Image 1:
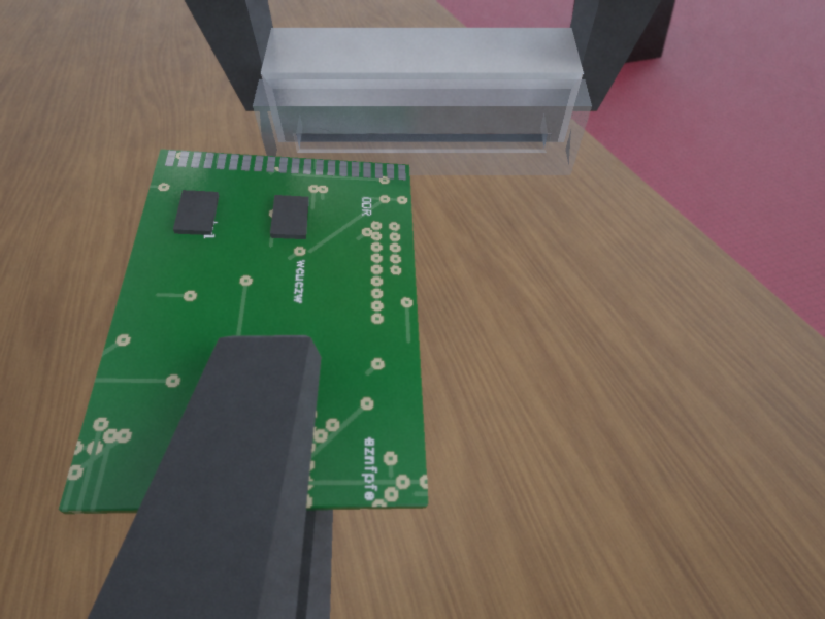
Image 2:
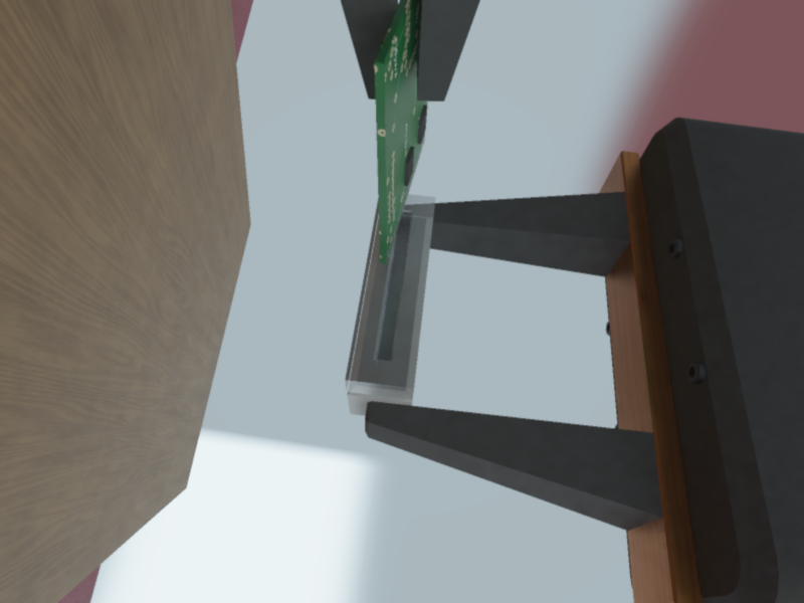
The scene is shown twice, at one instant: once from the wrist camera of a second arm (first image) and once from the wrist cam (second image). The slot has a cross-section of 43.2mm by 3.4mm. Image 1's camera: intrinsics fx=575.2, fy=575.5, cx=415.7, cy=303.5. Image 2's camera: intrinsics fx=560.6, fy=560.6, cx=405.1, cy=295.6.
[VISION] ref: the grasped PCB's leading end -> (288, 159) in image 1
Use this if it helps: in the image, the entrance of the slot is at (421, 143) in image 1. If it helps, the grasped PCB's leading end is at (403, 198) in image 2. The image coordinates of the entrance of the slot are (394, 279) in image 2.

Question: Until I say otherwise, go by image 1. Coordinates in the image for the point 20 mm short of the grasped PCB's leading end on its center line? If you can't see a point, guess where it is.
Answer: (278, 252)
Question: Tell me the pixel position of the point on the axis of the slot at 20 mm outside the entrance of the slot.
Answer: (422, 231)
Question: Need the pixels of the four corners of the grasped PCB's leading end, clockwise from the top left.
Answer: (161, 148), (408, 163), (407, 170), (164, 155)
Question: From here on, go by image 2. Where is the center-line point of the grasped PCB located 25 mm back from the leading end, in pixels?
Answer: (406, 127)
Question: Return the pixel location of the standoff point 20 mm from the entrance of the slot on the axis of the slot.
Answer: (396, 228)
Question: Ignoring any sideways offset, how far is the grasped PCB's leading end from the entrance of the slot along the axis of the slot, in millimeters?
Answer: 3.5 mm
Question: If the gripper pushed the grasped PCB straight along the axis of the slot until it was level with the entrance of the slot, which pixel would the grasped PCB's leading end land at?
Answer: (403, 207)
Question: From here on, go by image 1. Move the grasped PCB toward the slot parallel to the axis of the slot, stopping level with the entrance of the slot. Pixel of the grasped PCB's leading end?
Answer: (291, 145)
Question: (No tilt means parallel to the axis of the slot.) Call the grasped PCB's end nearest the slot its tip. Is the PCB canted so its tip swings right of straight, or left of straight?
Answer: Left
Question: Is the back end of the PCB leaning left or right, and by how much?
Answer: Right, 3°
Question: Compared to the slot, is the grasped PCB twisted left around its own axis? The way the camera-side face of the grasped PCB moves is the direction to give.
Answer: No
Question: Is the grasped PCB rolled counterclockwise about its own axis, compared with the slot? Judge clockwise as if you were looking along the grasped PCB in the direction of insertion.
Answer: No
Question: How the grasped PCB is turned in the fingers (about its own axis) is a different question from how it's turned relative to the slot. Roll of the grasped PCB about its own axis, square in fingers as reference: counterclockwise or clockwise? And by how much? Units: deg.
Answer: 13 degrees clockwise
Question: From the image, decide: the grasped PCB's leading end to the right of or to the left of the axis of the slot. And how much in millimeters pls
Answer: 22.4 mm left
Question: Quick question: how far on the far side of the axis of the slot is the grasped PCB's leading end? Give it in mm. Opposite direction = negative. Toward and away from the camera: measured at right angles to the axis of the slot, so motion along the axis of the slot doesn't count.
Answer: +4.0
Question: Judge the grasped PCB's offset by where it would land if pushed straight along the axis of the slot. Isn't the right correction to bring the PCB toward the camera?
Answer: Yes
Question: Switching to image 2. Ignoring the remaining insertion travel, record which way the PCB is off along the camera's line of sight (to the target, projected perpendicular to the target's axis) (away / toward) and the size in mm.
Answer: Away, 22.7 mm
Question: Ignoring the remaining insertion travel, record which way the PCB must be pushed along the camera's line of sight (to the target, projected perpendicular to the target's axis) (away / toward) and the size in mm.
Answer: Toward, 22.7 mm
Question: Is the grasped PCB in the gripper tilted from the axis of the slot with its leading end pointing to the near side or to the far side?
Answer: Far side
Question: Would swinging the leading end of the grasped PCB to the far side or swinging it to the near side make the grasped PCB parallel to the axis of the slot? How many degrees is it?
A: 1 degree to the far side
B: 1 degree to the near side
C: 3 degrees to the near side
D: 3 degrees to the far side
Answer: C
